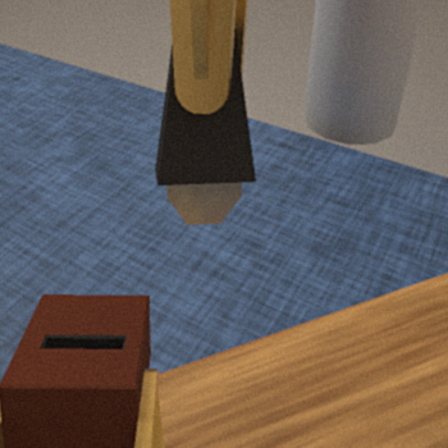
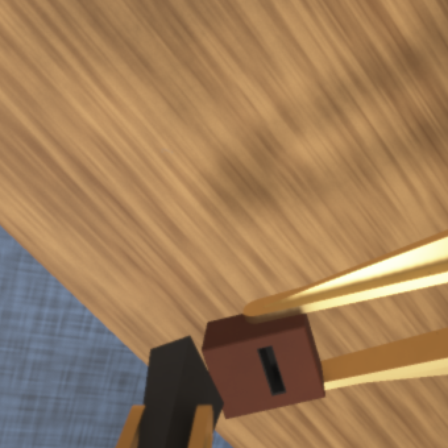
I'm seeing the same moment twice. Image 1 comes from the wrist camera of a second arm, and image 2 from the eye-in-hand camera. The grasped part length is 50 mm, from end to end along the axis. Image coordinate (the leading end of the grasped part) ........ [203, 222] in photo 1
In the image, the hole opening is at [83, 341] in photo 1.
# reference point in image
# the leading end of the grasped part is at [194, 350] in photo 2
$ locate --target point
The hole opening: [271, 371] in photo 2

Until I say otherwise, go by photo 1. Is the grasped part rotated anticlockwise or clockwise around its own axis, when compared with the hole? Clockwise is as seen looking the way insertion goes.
Anticlockwise

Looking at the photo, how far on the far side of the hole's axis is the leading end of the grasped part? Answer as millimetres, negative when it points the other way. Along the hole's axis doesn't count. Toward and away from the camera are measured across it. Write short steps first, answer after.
Photo 1: leading end at [203, 222], hole at [83, 341]
Photo 2: leading end at [194, 350], hole at [271, 371]
Let g be the gap along the axis, d the offset away from photo 1's camera, and s the offset to the right in photo 1
s ≈ 30.9 mm
In photo 1 it looks 25.4 mm out along the axis: 0.82 g + 0.56 d - 0.07 s = 25.4
In photo 2 it looks -24.0 mm across the axis (right is positive): -0.93 d - 0.37 s = -24.0
Solving: g = 24.4 mm, d = 13.5 mm
So: 13.5

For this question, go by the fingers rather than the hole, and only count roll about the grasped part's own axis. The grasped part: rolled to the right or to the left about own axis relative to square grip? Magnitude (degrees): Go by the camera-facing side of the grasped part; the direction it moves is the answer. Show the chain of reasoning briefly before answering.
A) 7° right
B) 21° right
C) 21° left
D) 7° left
Across its leading end, its midline runs from [186, 223] to [220, 221]
Square in the fingers, that would run from [187, 221] to [220, 224]
So it's rolled about 21° to the right
So: B

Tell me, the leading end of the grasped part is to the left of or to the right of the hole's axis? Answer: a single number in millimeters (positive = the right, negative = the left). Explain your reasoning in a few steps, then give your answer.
Leading end at [203, 222], hole at [83, 341]
Gap along the axis ≈ 24.2 mm
Pushed straight in, it lands at [203, 305]
Its miss has a component of 120.1 px to the right
Scale that way ≈ 3.89 px/mm
Offset = 120.1 / 3.89 = 30.9 mm
So: 30.9

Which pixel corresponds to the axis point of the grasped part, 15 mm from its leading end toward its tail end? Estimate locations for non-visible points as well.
[203, 167]

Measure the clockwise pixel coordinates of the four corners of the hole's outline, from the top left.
[47, 336], [124, 336], [121, 347], [42, 347]

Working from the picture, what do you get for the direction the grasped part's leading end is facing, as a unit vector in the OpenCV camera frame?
[0.01, 0.96, 0.26]

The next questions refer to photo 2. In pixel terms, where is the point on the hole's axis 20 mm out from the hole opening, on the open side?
[271, 408]

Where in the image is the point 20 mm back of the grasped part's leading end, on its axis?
[183, 392]

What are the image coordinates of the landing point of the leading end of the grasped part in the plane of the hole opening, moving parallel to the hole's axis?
[203, 310]
